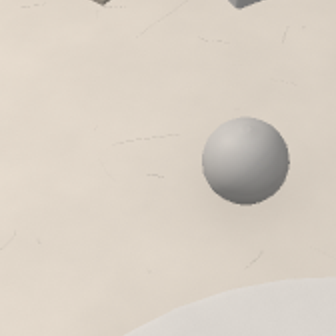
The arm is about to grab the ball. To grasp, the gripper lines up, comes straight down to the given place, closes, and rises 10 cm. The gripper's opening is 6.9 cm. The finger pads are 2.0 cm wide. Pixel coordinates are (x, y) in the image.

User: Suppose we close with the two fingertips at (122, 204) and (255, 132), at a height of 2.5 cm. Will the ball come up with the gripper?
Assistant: No.
